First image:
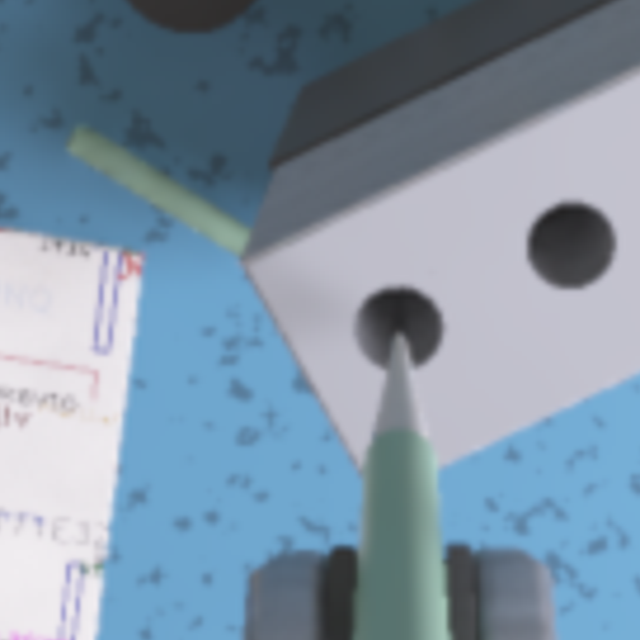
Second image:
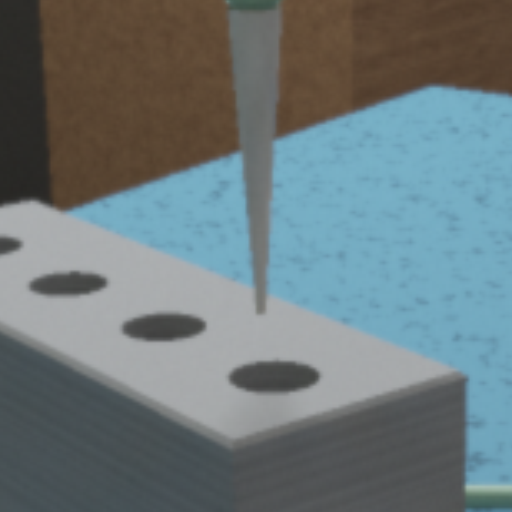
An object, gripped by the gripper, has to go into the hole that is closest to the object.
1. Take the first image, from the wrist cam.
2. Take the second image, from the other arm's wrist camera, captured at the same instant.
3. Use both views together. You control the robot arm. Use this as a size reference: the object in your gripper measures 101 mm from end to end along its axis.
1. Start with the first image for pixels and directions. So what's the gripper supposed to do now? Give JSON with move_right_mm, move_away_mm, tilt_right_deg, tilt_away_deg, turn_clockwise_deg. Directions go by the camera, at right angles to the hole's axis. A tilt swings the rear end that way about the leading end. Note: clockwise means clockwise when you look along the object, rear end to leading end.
{"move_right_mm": -0.1, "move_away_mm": 1.4, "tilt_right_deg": 0, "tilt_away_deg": 0, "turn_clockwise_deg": 0}
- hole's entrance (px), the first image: (398, 329)
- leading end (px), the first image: (399, 338)
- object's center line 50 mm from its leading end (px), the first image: (400, 532)
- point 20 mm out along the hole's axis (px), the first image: (399, 386)
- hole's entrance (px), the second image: (274, 376)
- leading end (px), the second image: (261, 312)
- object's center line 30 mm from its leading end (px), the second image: (255, 49)
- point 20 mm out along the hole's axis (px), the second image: (270, 209)
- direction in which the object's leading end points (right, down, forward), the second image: [0.01, 0.93, 0.36]
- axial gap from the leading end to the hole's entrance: 7.9 mm
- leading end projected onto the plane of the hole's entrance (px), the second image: (262, 377)
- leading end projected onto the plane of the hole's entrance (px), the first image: (399, 318)
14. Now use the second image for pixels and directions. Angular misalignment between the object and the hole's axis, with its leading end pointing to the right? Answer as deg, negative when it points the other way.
0
